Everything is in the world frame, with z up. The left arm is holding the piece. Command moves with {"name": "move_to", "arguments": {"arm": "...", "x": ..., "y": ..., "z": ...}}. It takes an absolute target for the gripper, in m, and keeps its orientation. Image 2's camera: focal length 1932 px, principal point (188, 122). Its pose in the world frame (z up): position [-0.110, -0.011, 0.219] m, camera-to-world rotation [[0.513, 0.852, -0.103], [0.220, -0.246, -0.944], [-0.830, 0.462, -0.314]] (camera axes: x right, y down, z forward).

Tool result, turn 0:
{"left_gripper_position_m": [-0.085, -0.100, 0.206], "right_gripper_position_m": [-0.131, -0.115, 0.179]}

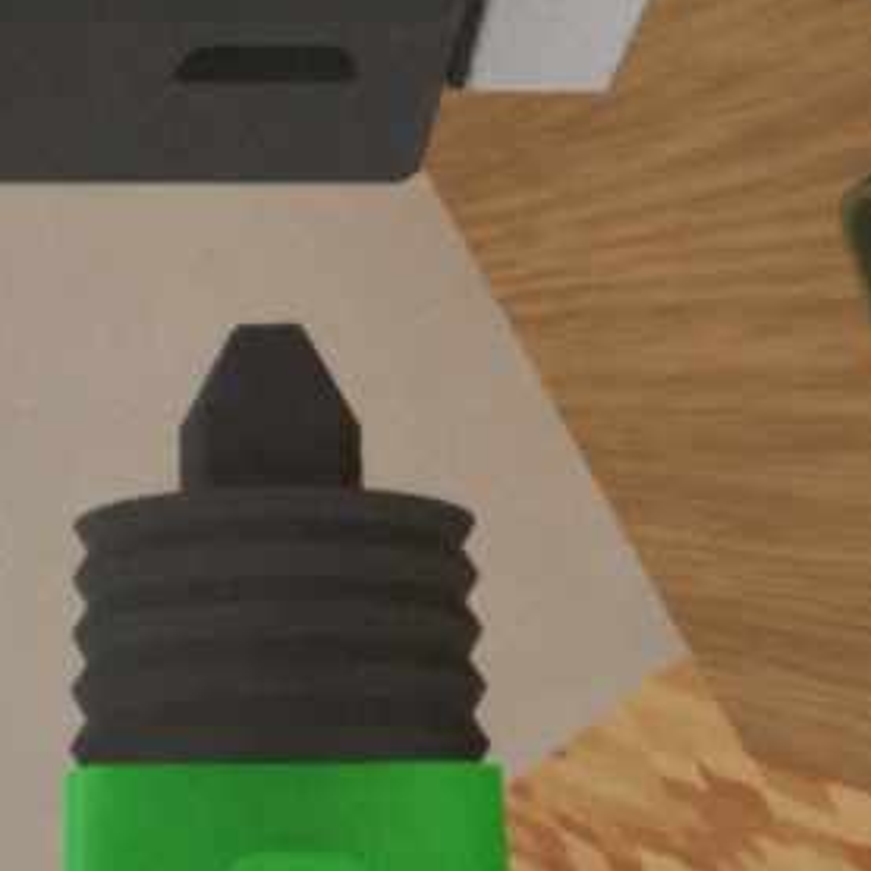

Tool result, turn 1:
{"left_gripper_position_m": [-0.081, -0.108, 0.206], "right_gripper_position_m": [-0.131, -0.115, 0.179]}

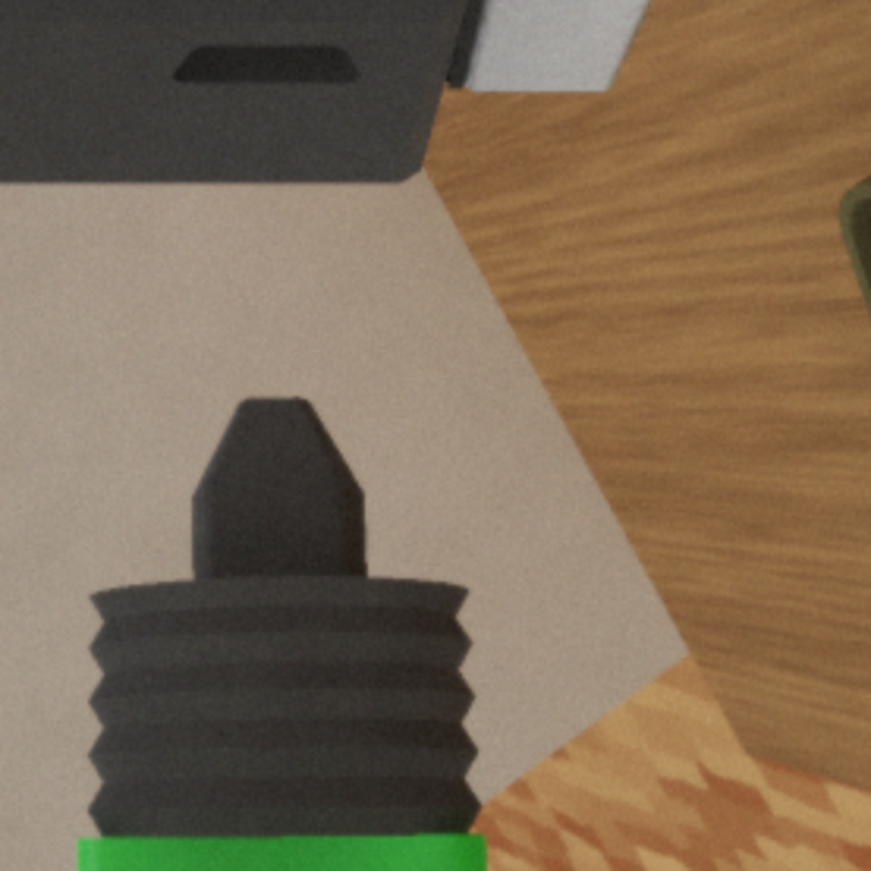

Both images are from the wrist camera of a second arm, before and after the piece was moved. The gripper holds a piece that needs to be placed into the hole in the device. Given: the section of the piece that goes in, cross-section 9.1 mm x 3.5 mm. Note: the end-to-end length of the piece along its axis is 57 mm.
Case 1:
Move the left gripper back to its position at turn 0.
{"name": "move_to", "arguments": {"arm": "left", "x": -0.085, "y": -0.100, "z": 0.206}}
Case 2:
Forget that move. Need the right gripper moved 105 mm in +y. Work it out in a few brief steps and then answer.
Now at [-0.131, -0.115, 0.179]
Move by [0.000, 0.105, 0.000]
x: -0.131 + 0.000 = -0.131
y: -0.115 + 0.105 = -0.010
z: 0.179 + 0.000 = 0.179
Answer: {"name": "move_to", "arguments": {"arm": "right", "x": -0.131, "y": -0.010, "z": 0.179}}
